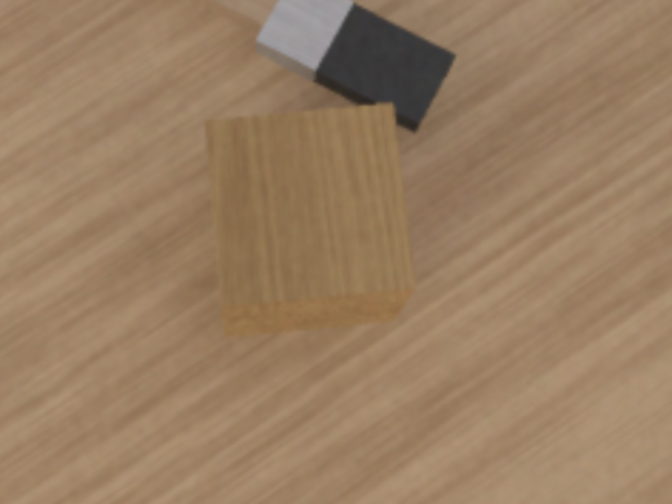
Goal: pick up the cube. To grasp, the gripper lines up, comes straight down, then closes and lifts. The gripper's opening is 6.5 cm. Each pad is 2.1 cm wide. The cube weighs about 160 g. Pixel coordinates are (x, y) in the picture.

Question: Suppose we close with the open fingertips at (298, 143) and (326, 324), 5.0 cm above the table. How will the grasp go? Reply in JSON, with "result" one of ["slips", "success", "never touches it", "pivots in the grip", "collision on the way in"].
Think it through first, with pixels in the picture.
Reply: Way in: a finger hits the cube at (270, 133).
Answer: {"result": "collision on the way in"}
